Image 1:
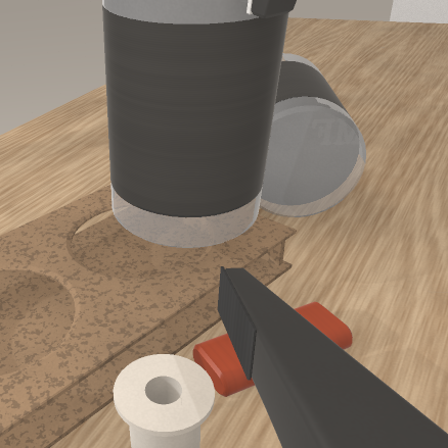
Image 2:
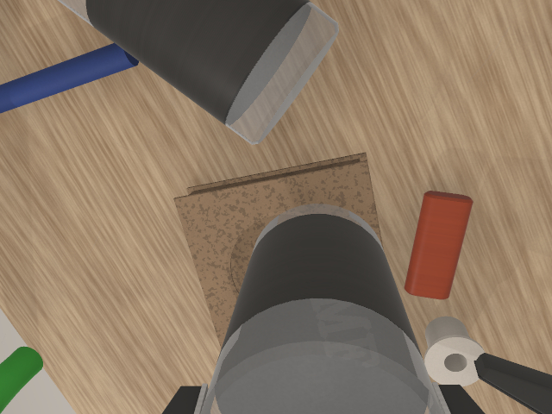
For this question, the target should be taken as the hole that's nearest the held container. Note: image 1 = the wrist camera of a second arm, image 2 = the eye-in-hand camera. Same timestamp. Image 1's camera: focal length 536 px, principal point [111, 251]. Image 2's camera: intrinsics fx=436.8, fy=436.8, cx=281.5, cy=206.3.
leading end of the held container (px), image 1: [184, 207]
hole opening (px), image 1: [139, 235]
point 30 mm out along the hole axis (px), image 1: [135, 172]
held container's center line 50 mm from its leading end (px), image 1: [190, 88]
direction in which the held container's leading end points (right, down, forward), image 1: [0.04, 0.79, 0.61]
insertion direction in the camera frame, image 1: [0.08, 0.83, 0.55]
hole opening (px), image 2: [289, 272]
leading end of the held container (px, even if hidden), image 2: [317, 264]
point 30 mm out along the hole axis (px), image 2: [279, 304]
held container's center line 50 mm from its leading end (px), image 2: [318, 329]
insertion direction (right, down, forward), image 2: [0.15, -0.31, 0.94]
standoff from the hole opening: 16.3 mm
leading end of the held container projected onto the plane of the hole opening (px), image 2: [320, 249]
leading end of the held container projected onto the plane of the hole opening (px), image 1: [184, 240]
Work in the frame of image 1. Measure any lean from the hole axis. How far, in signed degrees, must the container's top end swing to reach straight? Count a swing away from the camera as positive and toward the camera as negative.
+4°
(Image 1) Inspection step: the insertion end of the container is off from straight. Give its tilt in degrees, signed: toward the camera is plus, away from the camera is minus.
-4°
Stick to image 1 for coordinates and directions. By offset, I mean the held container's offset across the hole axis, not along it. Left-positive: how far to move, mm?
19.2 mm
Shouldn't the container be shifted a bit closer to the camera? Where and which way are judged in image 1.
No
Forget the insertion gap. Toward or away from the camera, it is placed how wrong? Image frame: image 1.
Too much toward the camera
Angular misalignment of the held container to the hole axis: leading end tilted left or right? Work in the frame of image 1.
left
